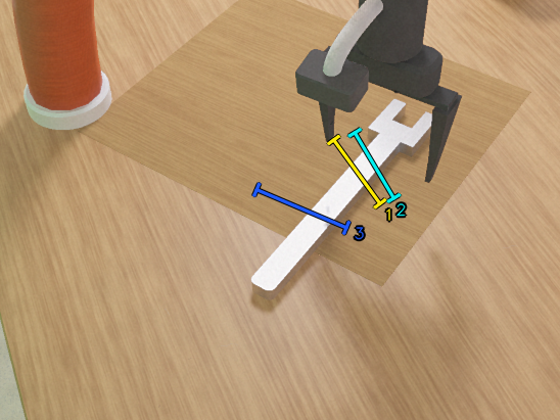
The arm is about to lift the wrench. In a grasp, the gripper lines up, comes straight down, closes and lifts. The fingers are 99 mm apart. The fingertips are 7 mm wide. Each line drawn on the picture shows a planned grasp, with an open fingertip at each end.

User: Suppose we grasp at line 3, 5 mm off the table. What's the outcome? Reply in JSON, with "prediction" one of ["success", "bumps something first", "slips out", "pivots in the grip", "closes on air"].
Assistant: {"prediction": "pivots in the grip"}
